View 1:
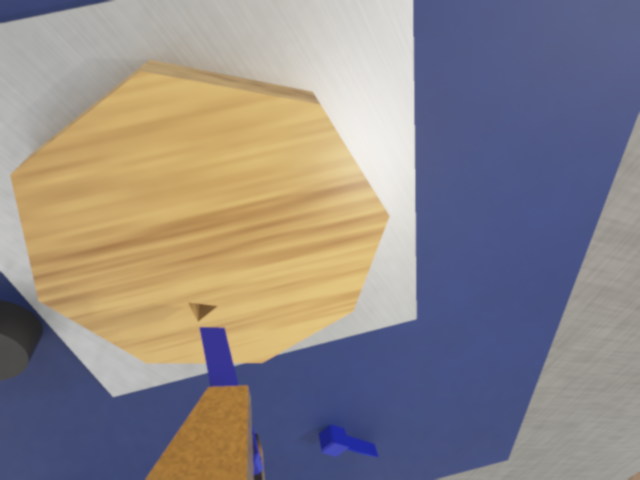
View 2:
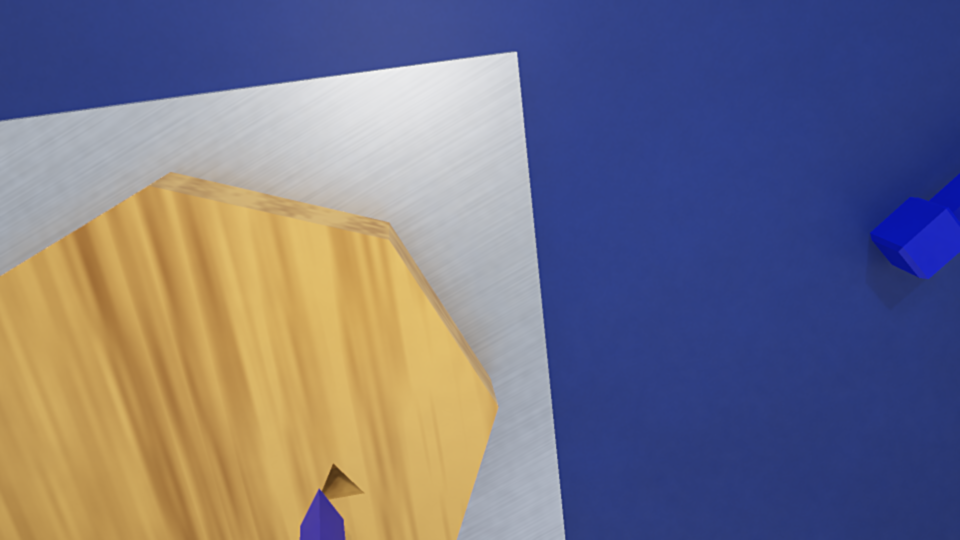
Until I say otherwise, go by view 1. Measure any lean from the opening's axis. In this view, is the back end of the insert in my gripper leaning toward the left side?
No

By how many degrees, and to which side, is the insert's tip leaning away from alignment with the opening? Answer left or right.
12 degrees, left

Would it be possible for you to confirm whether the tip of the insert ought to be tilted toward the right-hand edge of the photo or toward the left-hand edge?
It ought to be tilted toward the right-hand edge.

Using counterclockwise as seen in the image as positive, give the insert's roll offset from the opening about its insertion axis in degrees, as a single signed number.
-6

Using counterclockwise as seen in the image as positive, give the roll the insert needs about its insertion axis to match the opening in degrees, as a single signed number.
6

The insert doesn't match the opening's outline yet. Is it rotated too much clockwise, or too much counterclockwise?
It's rotated too much clockwise.

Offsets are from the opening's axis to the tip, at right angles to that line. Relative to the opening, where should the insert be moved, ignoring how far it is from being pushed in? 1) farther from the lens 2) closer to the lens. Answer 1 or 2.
1

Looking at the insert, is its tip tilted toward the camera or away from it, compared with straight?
toward

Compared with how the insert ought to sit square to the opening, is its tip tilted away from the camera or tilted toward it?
Toward it

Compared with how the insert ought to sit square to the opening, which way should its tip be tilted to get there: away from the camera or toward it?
Away from the camera

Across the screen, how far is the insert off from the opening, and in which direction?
3 mm to the right

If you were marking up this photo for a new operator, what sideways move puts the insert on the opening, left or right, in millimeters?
Left, 3 mm

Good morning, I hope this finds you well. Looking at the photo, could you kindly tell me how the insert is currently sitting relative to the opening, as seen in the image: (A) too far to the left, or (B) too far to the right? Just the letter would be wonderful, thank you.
B
